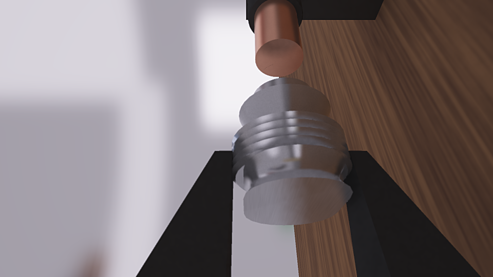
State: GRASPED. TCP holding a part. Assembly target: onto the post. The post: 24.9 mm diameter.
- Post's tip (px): x=279, y=59
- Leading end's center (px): x=282, y=99
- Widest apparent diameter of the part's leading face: 61 px
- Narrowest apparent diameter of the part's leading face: 40 px
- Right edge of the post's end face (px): x=303, y=56
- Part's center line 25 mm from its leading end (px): x=286, y=143
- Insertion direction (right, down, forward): [0.00, -0.84, 0.55]
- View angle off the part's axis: 49°
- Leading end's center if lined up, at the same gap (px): x=282, y=94
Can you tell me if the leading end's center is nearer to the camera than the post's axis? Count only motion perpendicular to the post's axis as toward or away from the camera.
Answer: No
